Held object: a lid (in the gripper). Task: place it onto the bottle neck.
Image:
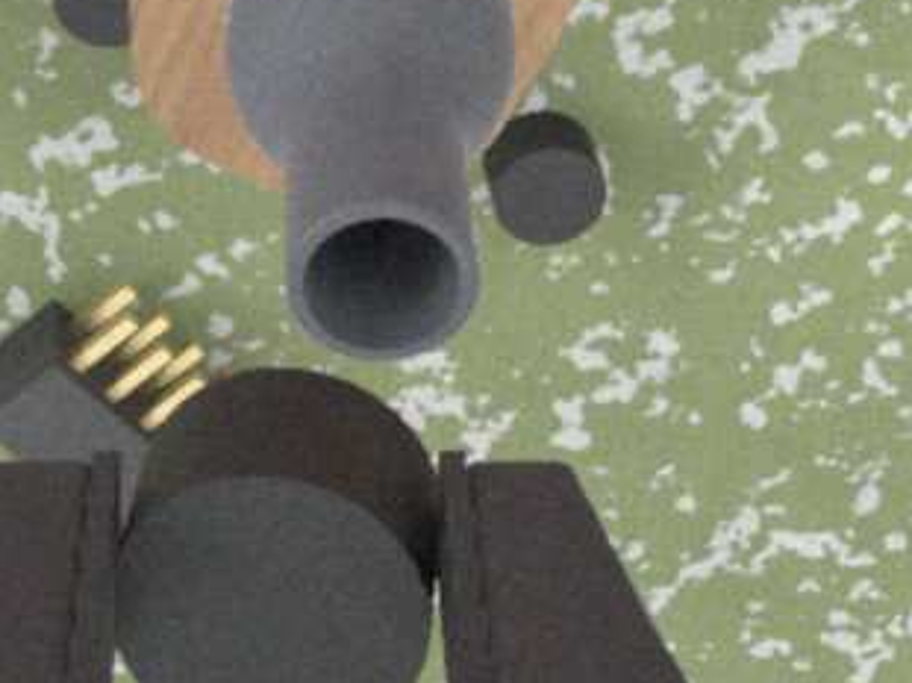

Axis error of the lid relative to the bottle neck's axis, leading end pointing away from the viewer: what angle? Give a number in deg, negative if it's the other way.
6
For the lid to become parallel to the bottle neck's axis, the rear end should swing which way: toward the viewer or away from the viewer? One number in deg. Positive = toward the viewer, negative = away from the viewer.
-6
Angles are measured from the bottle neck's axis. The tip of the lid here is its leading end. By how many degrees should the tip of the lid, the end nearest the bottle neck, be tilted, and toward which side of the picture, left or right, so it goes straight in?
6° to the left
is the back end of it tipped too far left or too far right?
left
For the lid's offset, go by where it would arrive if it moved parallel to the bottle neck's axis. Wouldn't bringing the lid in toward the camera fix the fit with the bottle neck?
No
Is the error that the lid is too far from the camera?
No
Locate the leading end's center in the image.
(290, 496)
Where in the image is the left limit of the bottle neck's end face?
(285, 287)
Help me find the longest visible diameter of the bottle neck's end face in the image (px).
194
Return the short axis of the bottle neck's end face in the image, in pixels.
160
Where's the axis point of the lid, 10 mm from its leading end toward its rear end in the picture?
(270, 604)
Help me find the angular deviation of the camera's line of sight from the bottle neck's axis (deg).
36
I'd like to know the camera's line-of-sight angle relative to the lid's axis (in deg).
35
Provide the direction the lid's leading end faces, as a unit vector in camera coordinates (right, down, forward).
[0.11, -0.30, 0.95]
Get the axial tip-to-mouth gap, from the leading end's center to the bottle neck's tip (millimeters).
28.7
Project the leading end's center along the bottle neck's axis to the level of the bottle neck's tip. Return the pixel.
(291, 214)
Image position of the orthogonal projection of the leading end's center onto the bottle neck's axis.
(397, 575)
